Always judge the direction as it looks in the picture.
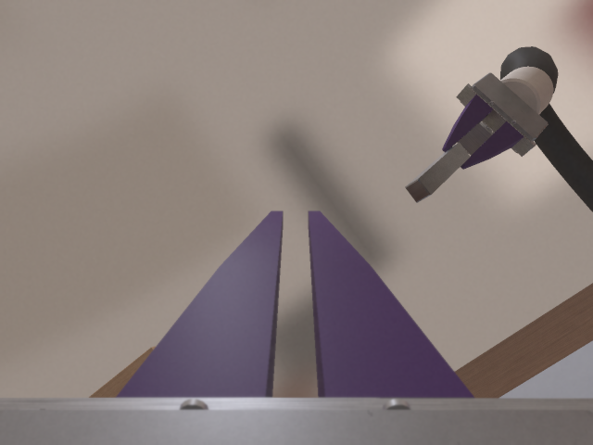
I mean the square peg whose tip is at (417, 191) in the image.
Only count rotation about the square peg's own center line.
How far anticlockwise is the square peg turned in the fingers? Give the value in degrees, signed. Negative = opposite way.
-11.0
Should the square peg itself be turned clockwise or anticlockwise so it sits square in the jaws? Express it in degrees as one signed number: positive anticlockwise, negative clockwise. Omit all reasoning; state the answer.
11.0
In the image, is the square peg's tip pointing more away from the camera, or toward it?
toward
